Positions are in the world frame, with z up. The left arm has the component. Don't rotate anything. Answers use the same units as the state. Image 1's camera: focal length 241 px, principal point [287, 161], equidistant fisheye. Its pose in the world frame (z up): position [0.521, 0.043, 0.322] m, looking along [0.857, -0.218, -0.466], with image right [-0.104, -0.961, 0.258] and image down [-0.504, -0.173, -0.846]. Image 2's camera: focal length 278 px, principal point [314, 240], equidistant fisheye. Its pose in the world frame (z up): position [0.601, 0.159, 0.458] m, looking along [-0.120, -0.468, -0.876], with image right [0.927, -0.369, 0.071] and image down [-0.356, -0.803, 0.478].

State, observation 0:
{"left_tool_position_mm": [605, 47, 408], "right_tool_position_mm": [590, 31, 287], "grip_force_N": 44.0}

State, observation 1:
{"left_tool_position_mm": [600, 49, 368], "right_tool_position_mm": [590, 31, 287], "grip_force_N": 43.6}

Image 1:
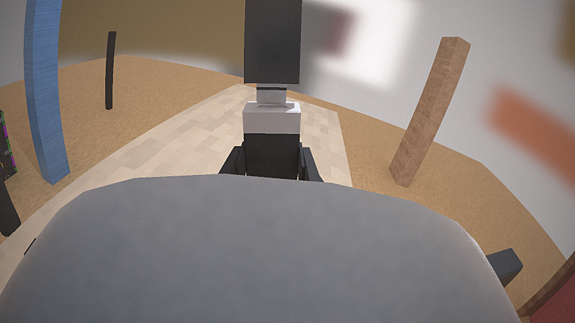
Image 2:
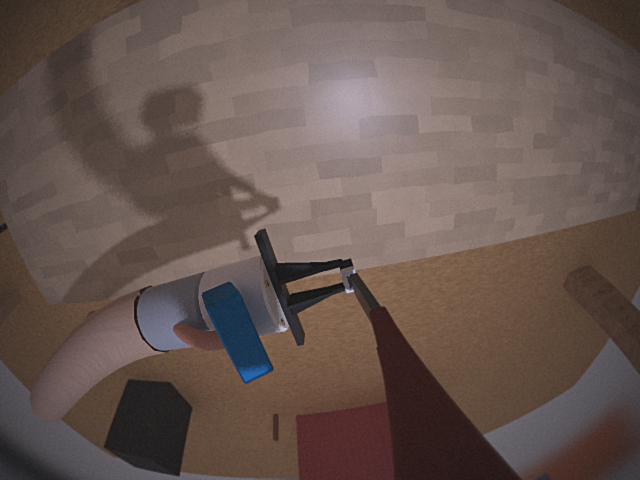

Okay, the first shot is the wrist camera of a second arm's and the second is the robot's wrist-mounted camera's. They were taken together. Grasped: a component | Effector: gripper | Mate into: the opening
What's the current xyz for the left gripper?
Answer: [600, 49, 368]
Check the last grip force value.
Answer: 43.6 N
